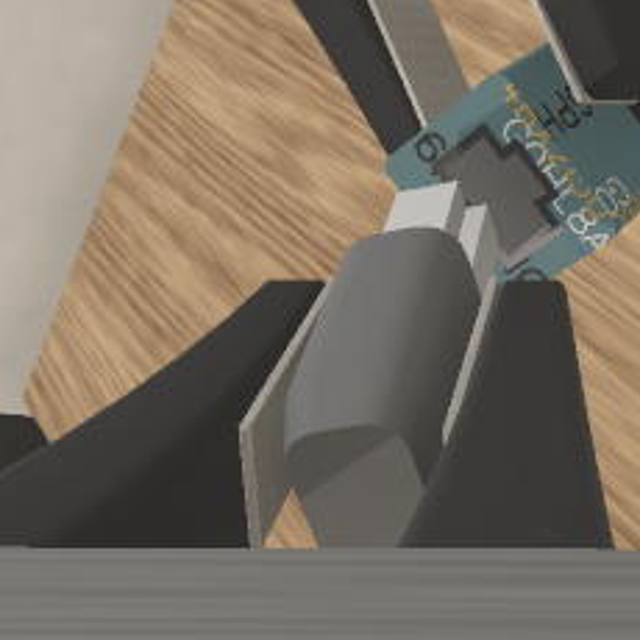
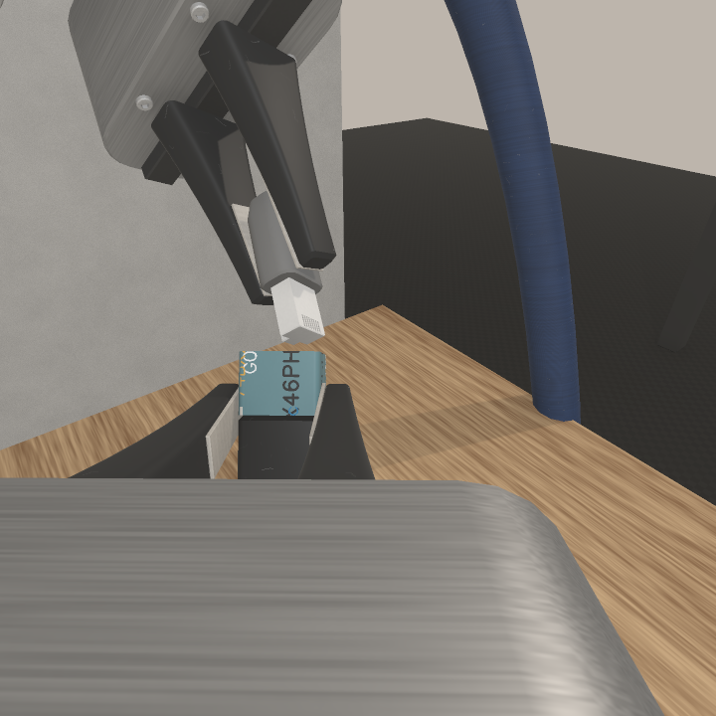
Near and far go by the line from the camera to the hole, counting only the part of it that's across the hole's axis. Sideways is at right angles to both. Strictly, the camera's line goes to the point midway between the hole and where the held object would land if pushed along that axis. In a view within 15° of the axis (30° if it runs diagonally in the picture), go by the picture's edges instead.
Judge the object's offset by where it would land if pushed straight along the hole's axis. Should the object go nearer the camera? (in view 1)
Yes

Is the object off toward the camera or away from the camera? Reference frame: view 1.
away from the camera

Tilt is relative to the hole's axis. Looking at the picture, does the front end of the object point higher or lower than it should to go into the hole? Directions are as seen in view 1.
higher

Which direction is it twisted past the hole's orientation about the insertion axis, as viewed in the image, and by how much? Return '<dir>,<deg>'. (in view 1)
clockwise,29

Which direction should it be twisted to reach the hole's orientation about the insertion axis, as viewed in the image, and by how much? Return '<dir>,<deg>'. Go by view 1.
counterclockwise,29

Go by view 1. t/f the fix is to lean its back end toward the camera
false
